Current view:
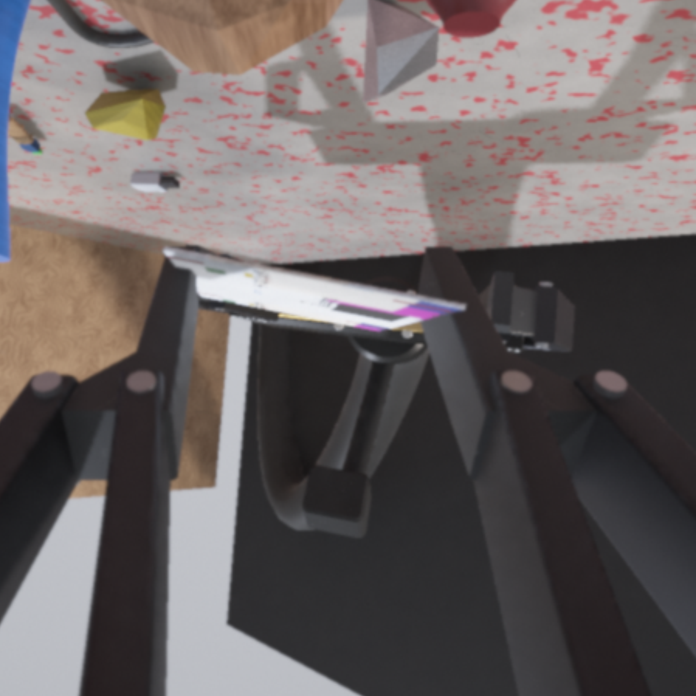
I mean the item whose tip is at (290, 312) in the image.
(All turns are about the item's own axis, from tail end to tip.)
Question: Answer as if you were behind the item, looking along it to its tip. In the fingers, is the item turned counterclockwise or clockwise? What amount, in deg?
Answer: Clockwise, 11°
